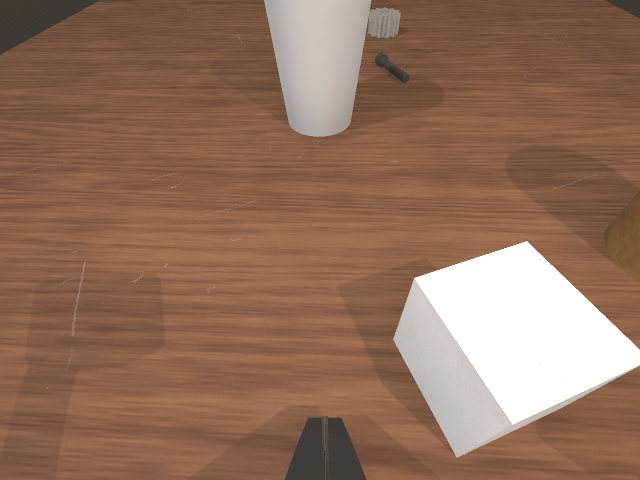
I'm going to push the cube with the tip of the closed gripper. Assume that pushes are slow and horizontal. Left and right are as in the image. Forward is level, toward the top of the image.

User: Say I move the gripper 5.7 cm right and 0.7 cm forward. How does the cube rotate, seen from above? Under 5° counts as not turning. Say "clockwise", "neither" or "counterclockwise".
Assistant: counterclockwise

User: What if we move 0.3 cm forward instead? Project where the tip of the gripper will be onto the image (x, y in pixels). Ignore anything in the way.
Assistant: (324, 413)

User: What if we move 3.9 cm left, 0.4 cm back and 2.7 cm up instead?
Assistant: (189, 416)
